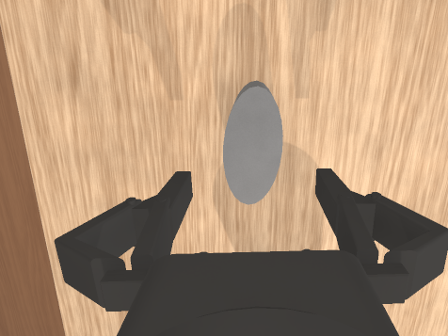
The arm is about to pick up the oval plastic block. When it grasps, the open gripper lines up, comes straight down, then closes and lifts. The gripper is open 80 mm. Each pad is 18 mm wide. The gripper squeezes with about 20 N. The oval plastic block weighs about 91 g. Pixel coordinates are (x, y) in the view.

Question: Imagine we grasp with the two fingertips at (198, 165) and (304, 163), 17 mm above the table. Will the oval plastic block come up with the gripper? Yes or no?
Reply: Yes
